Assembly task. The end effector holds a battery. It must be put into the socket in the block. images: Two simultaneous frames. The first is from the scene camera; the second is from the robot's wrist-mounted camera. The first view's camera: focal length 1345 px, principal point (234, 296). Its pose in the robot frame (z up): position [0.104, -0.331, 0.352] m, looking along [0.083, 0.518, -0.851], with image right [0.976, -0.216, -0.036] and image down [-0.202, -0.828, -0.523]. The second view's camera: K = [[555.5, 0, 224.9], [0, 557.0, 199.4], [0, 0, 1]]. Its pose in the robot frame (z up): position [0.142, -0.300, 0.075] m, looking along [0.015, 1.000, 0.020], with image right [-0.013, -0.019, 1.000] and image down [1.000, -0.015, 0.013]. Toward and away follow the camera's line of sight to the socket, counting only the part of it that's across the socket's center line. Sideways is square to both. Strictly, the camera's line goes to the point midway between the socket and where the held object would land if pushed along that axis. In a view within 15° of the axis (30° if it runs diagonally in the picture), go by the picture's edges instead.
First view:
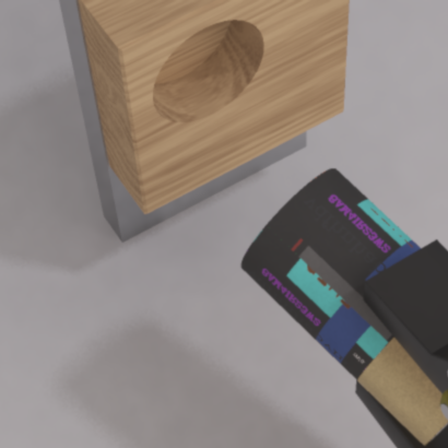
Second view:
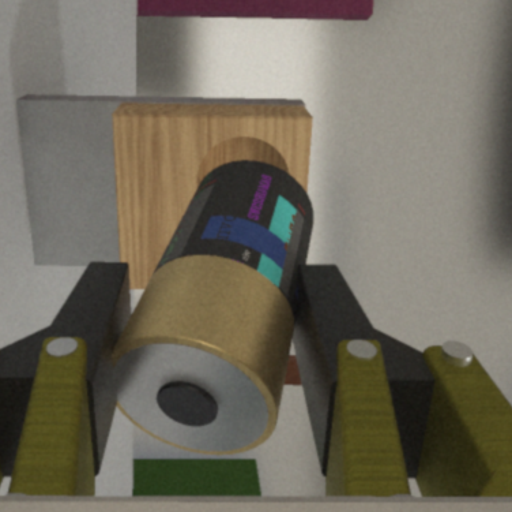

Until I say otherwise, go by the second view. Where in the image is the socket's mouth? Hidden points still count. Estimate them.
(243, 182)

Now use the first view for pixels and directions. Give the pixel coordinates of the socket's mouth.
(209, 72)

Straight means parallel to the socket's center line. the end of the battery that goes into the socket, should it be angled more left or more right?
right

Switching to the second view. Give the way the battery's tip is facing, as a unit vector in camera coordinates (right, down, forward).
[0.23, -0.54, 0.81]

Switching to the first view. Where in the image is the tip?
(288, 218)

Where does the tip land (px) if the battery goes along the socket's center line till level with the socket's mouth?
(182, 85)

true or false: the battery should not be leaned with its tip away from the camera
false

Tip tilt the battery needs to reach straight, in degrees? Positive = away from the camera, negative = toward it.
+18.5°

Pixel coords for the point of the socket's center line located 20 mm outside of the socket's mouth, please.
(250, 123)

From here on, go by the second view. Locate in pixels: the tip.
(253, 212)

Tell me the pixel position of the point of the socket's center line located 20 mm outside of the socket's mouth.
(246, 201)

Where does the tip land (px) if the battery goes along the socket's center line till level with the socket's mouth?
(244, 161)

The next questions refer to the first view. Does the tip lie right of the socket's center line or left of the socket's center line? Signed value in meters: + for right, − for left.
-0.007

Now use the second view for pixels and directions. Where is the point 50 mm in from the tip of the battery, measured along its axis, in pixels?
(204, 354)

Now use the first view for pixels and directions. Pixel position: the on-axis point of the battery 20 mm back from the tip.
(347, 275)

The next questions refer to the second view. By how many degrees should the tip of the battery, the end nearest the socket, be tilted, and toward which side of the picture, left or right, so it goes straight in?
16.3° to the left

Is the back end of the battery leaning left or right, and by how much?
Left, 16.3°
